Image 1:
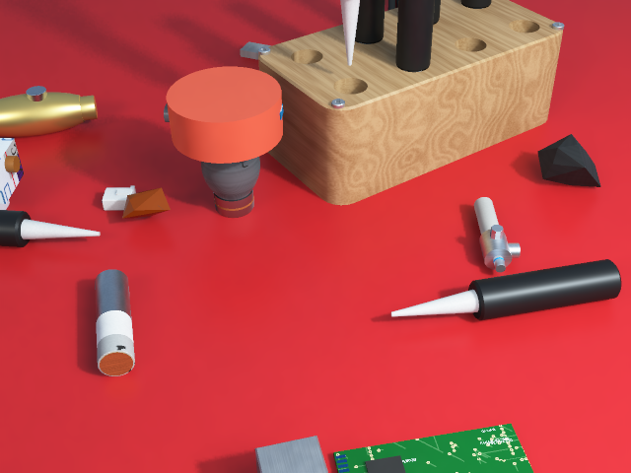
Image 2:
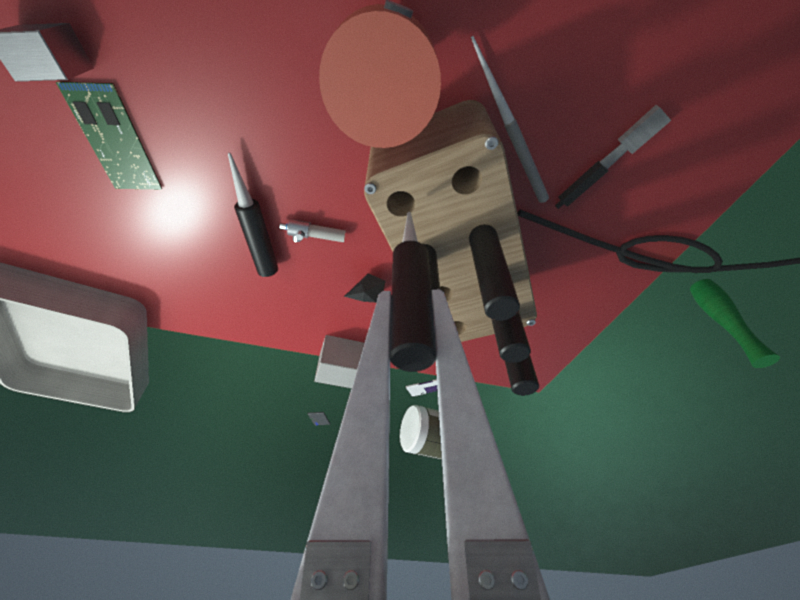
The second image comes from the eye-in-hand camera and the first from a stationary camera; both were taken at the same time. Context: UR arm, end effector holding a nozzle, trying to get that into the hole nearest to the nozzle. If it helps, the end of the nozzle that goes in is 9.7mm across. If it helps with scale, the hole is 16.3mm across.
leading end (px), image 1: (349, 64)
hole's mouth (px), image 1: (350, 85)
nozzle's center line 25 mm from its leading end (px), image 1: (350, 14)
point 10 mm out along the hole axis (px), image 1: (350, 66)
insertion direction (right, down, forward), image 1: [0.02, 0.78, 0.62]
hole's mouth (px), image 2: (400, 204)
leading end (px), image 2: (409, 213)
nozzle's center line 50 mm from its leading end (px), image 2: (410, 272)
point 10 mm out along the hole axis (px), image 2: (400, 213)
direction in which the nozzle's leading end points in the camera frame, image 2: [0.00, -0.70, 0.71]
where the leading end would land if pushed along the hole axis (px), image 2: (409, 205)
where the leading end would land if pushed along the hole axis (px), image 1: (349, 81)
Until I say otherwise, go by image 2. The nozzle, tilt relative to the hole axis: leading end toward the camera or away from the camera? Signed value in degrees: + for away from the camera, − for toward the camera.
0
